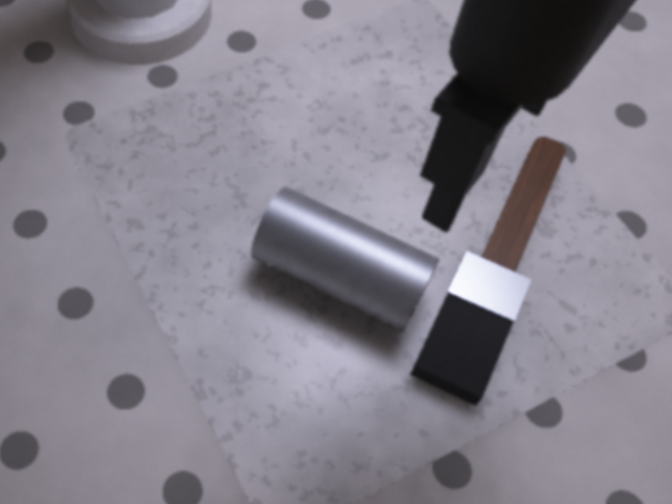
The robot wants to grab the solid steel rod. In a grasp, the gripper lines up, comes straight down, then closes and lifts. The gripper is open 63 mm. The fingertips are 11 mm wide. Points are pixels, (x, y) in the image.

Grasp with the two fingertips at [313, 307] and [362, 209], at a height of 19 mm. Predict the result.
It's held firmly, and lifts cleanly.
